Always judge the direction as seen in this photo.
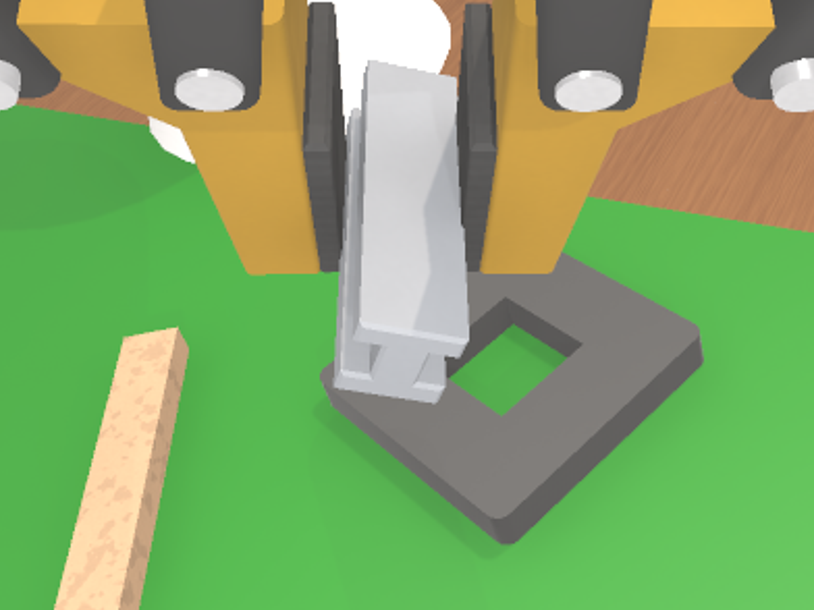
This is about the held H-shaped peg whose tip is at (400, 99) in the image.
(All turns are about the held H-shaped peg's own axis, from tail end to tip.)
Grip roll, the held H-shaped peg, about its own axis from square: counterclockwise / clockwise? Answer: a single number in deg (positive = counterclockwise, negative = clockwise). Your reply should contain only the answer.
-15
